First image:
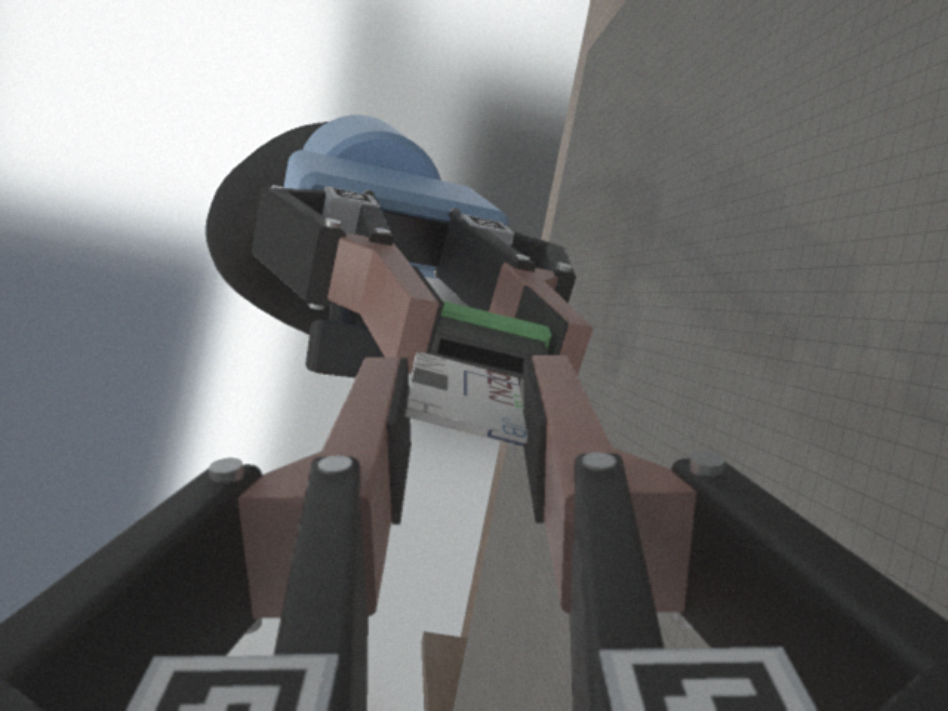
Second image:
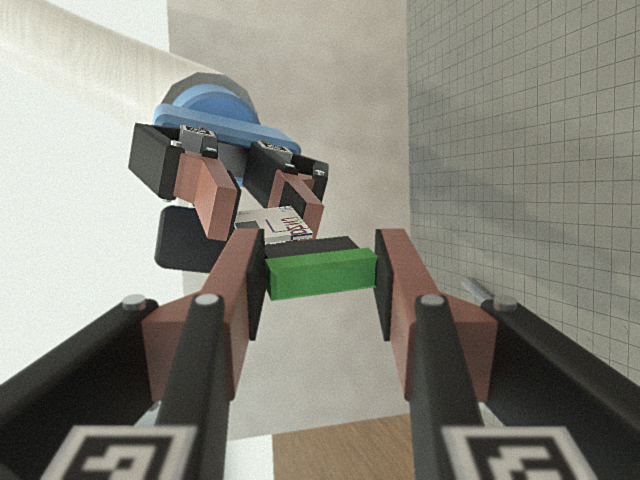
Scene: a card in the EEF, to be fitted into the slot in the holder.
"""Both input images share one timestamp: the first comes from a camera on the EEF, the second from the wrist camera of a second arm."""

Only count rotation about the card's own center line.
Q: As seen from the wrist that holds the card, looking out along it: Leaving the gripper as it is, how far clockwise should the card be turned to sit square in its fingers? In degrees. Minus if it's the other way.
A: -16
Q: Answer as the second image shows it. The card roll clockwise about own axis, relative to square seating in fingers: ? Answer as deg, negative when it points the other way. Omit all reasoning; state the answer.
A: -16
